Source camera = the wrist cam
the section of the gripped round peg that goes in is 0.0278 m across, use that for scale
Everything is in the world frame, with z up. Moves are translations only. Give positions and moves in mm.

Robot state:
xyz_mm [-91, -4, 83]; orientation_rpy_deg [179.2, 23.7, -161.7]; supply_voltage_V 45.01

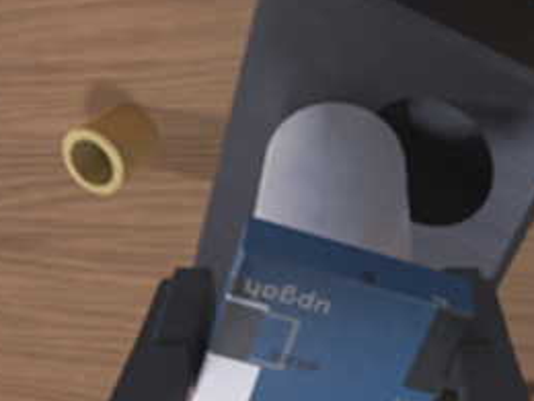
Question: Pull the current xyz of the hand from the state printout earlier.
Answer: [-91, -4, 83]

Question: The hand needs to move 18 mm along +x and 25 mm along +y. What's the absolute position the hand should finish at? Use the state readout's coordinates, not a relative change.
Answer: [-73, 21, 83]
